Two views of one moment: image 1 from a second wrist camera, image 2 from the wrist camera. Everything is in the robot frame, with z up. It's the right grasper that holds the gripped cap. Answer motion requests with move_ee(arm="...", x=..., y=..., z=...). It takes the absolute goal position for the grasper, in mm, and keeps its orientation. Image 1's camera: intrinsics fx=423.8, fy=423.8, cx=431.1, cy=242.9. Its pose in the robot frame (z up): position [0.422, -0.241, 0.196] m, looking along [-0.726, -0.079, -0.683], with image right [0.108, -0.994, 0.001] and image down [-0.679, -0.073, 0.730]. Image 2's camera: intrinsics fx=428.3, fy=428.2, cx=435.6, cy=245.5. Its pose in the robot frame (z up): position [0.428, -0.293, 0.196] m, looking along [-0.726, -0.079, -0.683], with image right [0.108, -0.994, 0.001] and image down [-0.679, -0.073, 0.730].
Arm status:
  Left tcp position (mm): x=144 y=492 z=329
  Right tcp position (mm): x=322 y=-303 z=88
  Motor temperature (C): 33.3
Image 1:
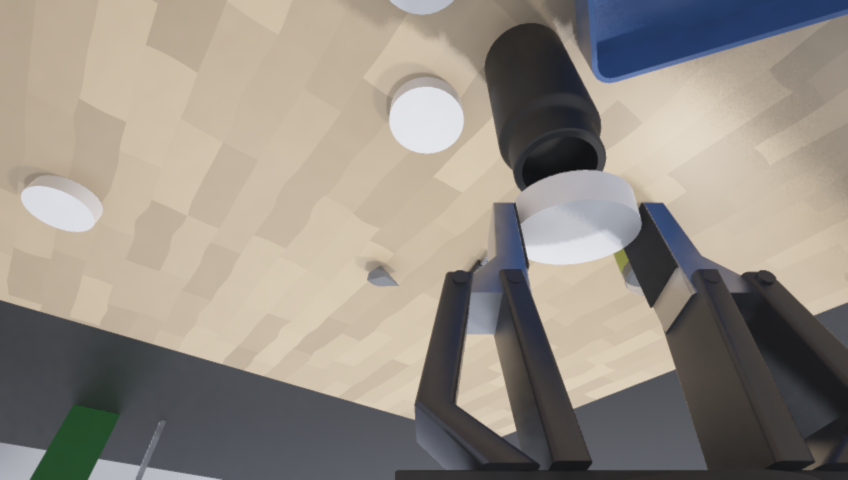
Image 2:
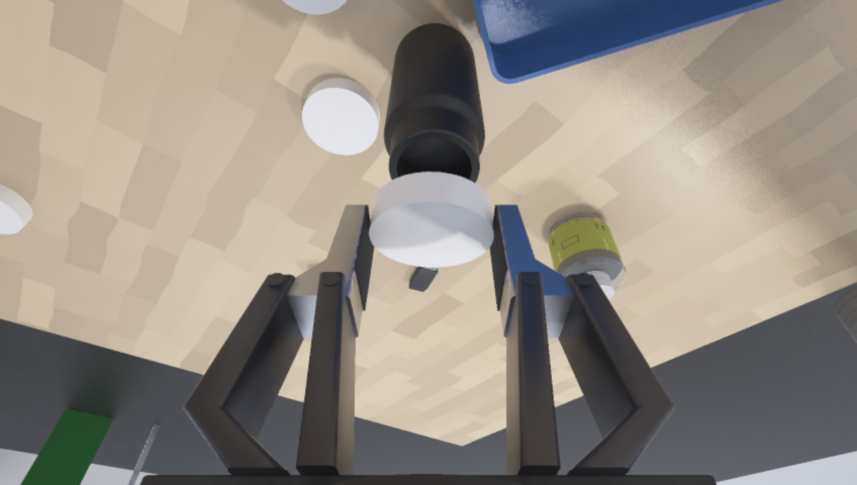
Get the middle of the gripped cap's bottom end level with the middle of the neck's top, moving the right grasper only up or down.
move_ee(arm="right", x=322, y=-303, z=66)

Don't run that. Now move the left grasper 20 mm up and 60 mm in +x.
move_ee(arm="left", x=204, y=492, z=349)
